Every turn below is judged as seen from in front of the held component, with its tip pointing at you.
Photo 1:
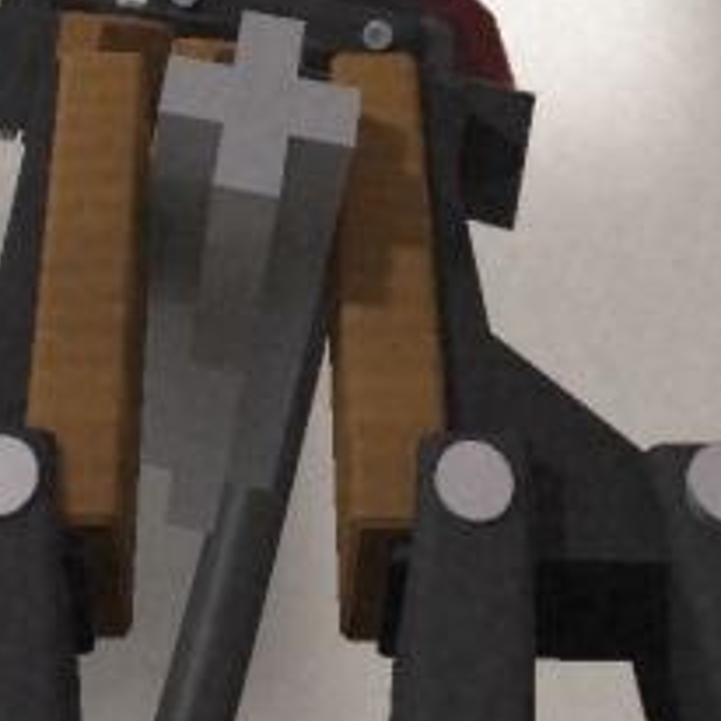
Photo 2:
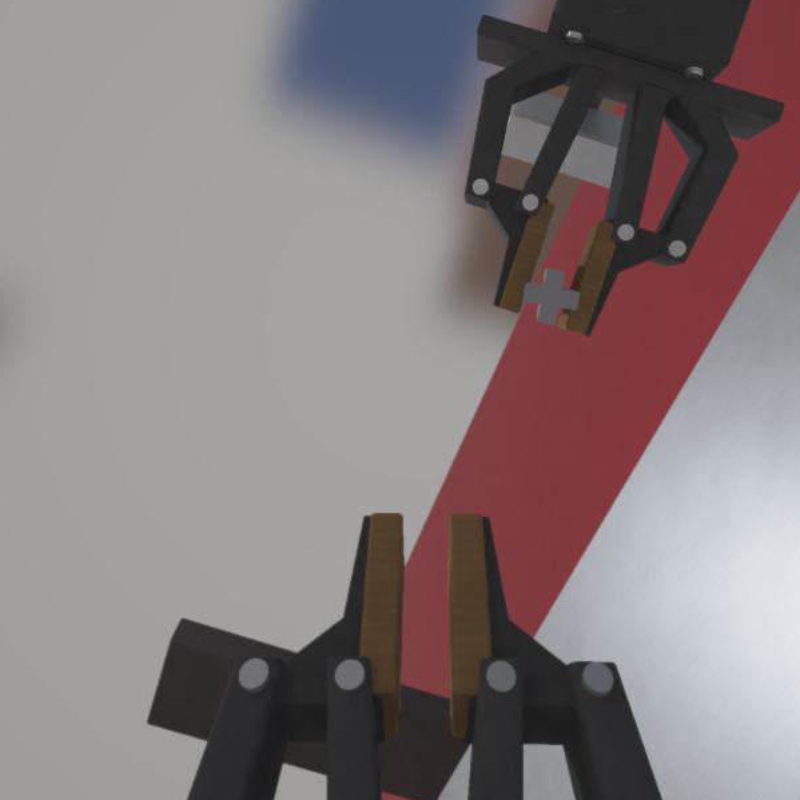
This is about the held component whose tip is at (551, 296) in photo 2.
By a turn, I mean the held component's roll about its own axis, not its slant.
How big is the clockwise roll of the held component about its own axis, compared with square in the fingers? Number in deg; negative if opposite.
-8
